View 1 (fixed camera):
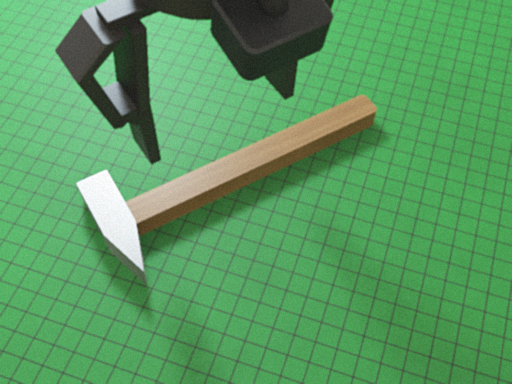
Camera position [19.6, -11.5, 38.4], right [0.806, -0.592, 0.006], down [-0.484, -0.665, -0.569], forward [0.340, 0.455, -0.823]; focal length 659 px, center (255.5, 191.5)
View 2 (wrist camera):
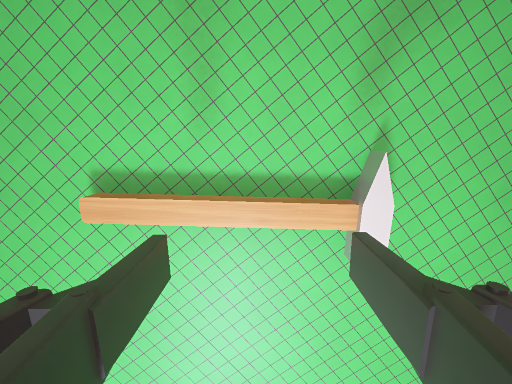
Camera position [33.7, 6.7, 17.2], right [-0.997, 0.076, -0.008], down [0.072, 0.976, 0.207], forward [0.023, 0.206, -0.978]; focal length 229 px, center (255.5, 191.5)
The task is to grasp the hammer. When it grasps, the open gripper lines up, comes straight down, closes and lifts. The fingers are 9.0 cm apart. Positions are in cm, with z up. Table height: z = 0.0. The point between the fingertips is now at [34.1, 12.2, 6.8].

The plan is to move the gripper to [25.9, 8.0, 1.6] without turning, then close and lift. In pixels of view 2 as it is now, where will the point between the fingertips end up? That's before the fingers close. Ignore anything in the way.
[375, 154]

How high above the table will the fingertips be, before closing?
1.6 cm

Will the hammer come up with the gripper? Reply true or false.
true

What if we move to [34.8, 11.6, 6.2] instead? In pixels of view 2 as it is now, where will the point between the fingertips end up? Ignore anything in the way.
[244, 241]

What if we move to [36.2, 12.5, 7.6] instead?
[213, 274]

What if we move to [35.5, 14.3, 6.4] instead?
[234, 290]
